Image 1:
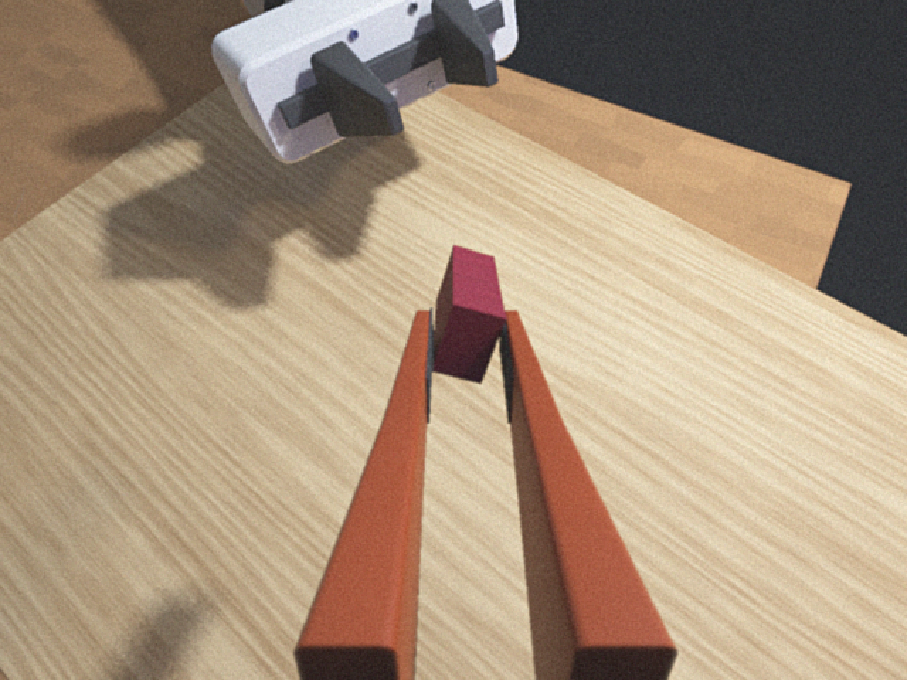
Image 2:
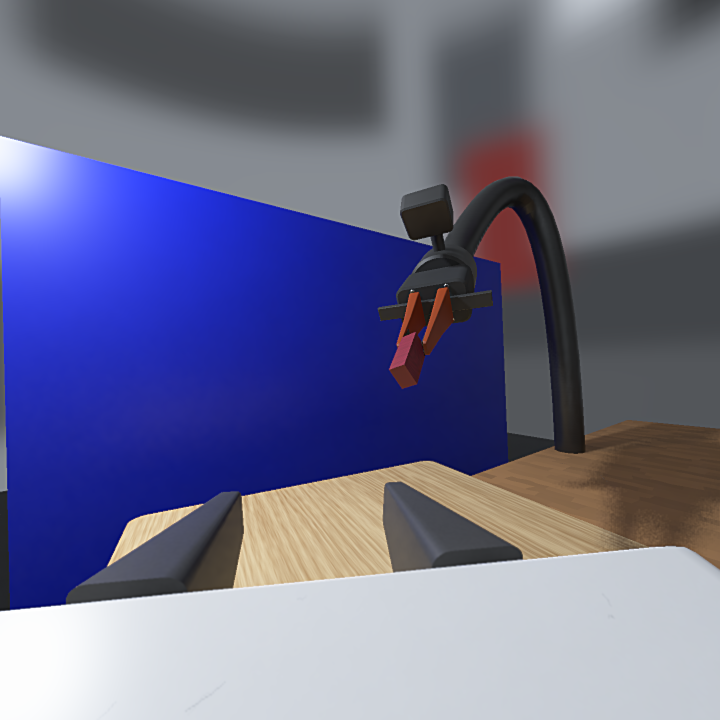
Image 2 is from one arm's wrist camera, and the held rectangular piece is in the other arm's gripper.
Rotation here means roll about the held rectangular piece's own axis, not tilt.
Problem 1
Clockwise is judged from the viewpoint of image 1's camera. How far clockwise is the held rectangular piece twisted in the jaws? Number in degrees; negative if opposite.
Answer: 17
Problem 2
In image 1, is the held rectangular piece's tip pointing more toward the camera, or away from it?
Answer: Away
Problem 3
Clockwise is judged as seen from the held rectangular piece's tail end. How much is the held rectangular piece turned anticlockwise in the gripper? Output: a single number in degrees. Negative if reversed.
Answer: -17
